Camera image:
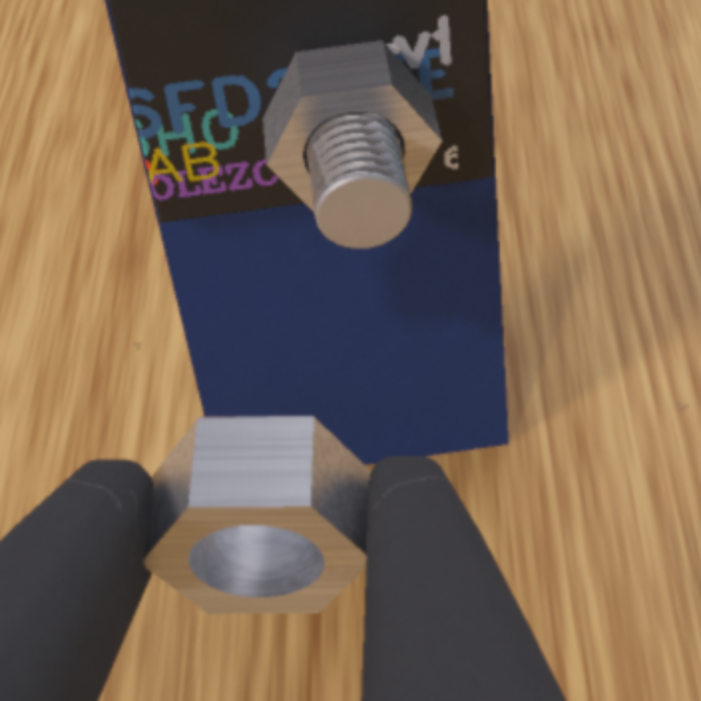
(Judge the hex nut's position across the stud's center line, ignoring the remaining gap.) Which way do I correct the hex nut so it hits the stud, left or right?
right

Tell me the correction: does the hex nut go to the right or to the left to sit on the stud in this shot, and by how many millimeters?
To the right, 14.0 millimeters

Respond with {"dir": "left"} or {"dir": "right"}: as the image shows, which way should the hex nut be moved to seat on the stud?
{"dir": "right"}

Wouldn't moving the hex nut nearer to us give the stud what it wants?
Yes

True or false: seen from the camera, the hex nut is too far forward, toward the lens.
False

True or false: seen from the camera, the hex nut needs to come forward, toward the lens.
True

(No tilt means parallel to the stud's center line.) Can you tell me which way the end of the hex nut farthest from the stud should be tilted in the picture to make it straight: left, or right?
Right

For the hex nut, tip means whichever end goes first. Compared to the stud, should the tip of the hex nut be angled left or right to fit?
Left.

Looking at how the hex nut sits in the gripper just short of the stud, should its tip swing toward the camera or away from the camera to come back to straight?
Its tip should swing 6° away from the camera.

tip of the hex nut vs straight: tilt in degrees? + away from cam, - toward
-6°

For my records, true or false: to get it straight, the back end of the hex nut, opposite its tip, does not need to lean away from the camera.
True
